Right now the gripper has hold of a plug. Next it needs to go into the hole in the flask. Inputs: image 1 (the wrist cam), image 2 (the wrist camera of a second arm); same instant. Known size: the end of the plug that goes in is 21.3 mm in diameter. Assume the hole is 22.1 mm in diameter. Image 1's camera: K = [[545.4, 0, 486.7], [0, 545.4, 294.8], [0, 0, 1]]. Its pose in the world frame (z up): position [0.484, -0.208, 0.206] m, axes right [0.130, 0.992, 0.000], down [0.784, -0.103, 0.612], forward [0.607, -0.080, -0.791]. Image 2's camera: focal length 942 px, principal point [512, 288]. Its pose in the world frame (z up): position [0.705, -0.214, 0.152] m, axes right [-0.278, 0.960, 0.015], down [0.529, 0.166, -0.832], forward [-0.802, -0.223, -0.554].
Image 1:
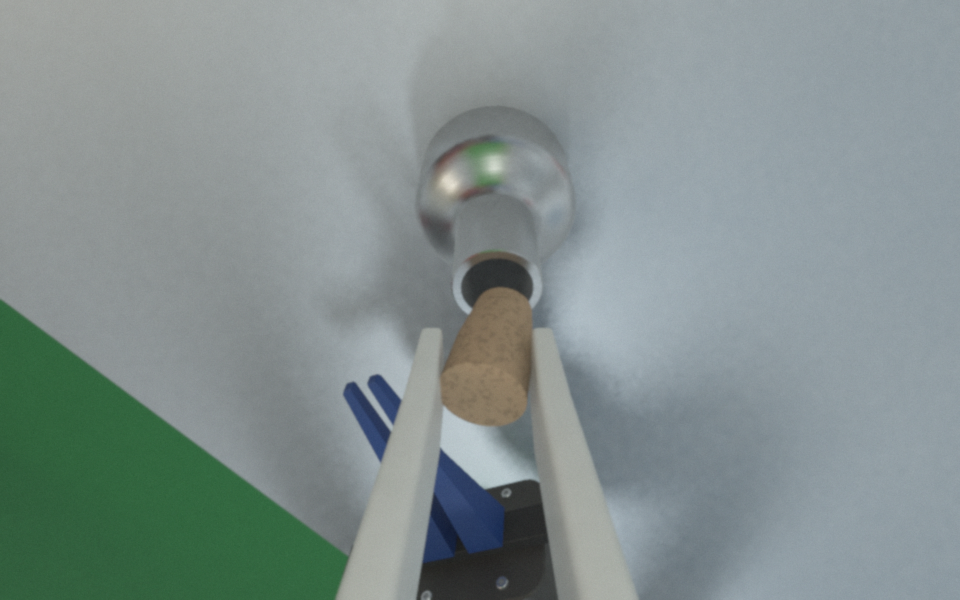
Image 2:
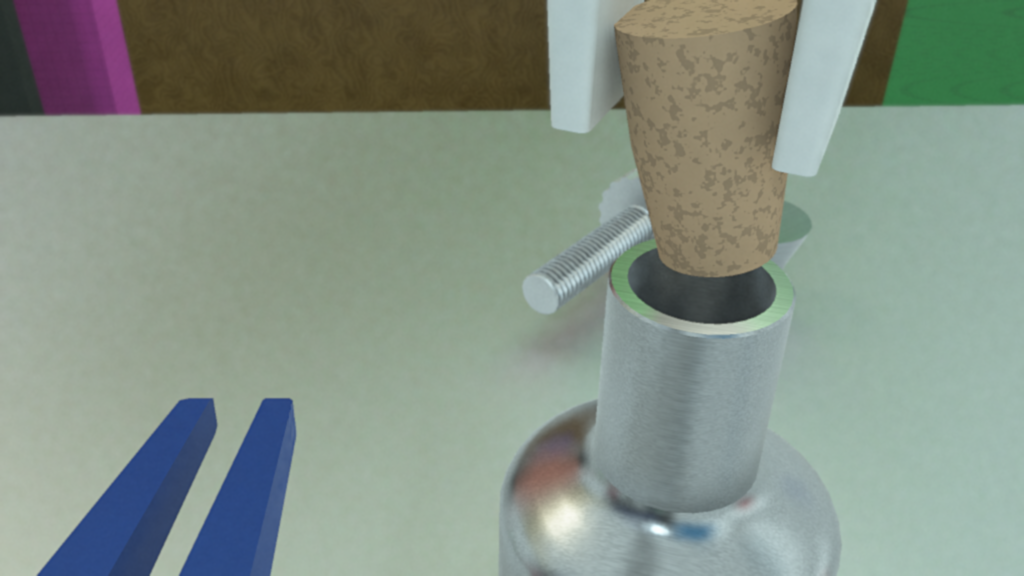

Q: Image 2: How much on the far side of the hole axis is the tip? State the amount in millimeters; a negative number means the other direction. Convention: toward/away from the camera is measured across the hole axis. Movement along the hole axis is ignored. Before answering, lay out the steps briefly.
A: Image 2: tip at [717, 248], hole at [701, 281]
Image 1: tip at [503, 310], hole at [497, 288]
Let g be the gap along the axis, d the offset away from image 2's camera, and s the offset to the right in image 2
s ≈ 1.5 mm
In image 2 it looks 5.0 mm out along the axis: 0.85 g + 0.53 d = 5.0
In image 1 it looks 6.4 mm out along the axis: 0.6 g - 0.79 d - 0.1 s = 6.4
Solving: g = 7.5 mm, d = -2.6 mm
Answer: -2.6
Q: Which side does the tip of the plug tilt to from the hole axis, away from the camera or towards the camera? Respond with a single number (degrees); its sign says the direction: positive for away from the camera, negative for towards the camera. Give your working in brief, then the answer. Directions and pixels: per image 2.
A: If it were straight, the plug would be seen about 60° from end-on
It's seen about 62° from end-on
Its tail end leans 62 - 60 = 2° away from the camera, so its tip points towards the camera
Answer: -2
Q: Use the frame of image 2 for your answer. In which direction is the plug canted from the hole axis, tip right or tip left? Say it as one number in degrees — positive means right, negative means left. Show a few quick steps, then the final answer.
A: Tip at [717, 248]
30 mm back along its center line: [705, 41]
If it were straight, that would be at [749, 43]
The difference has a component of 44.6 px left
At about 8.05 px/mm, that's 44.6 / 8.05 = 5.5 mm
Its tail end leans asin(5.5 / 30) = 11° that way, so its tip points right
Answer: +11
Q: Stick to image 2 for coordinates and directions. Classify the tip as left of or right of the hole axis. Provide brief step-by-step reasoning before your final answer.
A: Tip at [717, 248], hole at [701, 281]
Gap along the axis ≈ 7.5 mm
Pushed straight in, it lands at [710, 291]
Its miss has a component of 10.3 px right
Scale that way ≈ 6.86 px/mm
Offset = 10.3 / 6.86 = 1.5 mm
Answer: right
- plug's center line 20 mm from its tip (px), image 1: [491, 357]
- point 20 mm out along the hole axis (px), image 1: [498, 332]
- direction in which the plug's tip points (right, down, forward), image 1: [0.19, -0.60, 0.78]
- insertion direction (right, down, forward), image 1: [0.00, -0.61, 0.79]
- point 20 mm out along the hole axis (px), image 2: [719, 160]
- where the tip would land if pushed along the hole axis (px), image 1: [503, 294]
